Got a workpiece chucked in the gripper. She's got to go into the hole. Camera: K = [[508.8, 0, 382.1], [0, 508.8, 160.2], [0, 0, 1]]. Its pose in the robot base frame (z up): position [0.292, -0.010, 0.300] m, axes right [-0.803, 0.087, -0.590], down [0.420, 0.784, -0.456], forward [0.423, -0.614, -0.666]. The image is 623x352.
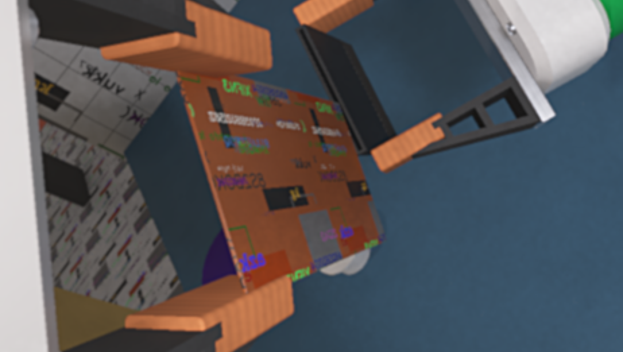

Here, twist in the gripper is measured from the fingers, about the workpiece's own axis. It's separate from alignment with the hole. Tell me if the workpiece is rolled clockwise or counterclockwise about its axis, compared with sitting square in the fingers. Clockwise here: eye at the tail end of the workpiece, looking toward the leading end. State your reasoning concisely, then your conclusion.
Across its leading end, its midline runs from (339, 107) to (384, 237)
Square in the fingers, that would run from (356, 102) to (366, 240)
So it's rolled about 16° counterclockwise
Answer: counterclockwise
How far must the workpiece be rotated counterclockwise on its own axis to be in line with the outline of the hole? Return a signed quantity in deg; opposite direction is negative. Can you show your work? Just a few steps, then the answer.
Across its leading end, its midline runs from (339, 107) to (384, 237)
Matched to the hole, that would run from (332, 110) to (391, 234)
So it's rolled about 7° clockwise
Answer: 7
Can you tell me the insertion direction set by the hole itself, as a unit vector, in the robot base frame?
[0.12, -0.58, -0.81]
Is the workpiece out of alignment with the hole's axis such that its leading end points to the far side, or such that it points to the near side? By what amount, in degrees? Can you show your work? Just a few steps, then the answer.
Leading end at (361, 170)
50 mm back along its center line: (294, 173)
If it were straight, that would be at (294, 180)
The difference has a component of 0.7 px to the far side
At about 3.2 px/mm, that's 0.7 / 3.2 = 0.2 mm
Its tail end leans asin(0.2 / 50) = 0° that way
Answer: 0°
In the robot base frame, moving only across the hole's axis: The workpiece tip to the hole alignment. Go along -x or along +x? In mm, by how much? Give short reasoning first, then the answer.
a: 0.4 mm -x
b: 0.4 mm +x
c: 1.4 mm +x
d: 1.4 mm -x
Move toward the bottom of the picture ≈ -30.6 mm, along [0.49, 0.74, -0.46]
Move to the far side ≈ 19.1 mm, along [0.86, -0.35, 0.37]
x: -30.6 × 0.49 + 19.1 × 0.86 = 1.4 mm
Answer: c
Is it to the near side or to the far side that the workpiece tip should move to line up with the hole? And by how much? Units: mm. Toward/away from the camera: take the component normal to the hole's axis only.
far side, 19.1 mm
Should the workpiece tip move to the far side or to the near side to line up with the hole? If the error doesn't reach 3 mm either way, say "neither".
far side
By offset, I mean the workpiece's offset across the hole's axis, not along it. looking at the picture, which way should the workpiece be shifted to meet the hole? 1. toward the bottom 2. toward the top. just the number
2
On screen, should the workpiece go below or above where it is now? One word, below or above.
above
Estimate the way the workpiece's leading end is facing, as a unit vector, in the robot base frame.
[0.13, -0.55, -0.83]
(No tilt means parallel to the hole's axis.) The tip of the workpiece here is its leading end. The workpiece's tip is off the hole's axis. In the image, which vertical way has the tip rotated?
Down
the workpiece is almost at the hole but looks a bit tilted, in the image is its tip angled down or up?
its tip is angled down.
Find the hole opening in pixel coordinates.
(329, 88)
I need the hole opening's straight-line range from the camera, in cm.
20.4 cm
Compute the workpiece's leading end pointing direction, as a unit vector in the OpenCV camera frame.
[0.34, 0.00, 0.94]
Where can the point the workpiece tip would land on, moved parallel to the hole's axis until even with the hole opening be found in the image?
(370, 169)
